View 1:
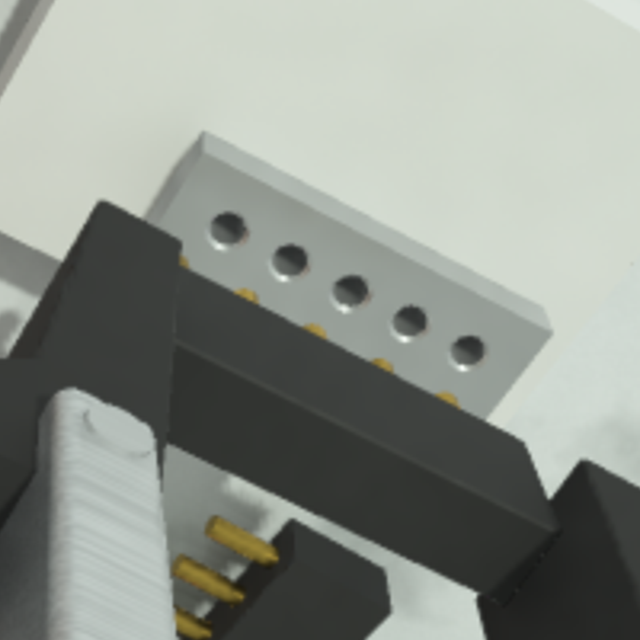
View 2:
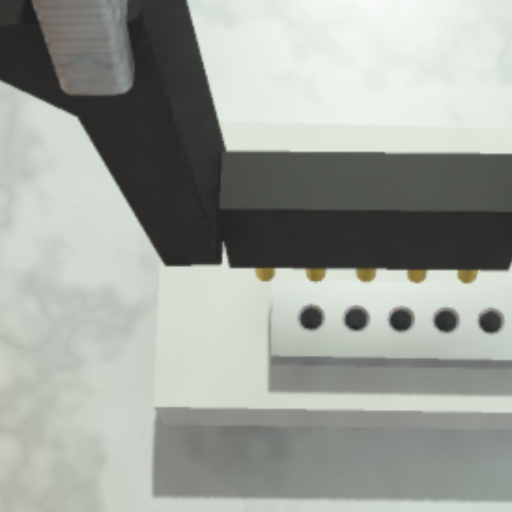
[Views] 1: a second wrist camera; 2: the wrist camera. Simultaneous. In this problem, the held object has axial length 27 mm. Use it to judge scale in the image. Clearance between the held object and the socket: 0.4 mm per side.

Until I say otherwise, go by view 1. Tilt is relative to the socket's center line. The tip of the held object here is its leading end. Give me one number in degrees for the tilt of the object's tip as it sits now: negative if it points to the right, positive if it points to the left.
+2°

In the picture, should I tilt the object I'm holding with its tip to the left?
No

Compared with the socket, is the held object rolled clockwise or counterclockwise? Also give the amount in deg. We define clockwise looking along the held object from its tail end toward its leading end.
0°

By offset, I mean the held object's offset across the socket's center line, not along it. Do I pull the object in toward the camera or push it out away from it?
Push it out away from the camera, 6 mm.

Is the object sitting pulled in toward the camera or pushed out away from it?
Pulled in toward the camera, 6 mm.

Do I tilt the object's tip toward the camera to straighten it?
Yes.

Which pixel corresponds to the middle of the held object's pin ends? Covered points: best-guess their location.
x=311, y=337

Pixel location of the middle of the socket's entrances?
x=350, y=293

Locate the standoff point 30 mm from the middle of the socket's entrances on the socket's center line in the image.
x=377, y=447

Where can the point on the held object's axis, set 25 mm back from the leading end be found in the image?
x=336, y=463

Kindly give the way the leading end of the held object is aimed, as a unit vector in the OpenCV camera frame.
[-0.04, -0.41, 0.91]

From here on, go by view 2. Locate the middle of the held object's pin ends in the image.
x=366, y=273

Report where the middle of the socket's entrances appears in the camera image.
x=401, y=319

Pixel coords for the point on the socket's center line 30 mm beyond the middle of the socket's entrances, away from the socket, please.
x=423, y=254

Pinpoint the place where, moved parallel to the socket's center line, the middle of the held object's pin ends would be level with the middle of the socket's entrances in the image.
x=359, y=310

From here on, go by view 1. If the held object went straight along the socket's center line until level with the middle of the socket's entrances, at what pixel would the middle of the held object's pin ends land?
x=301, y=253

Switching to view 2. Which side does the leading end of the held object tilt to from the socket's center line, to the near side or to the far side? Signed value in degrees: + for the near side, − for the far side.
4
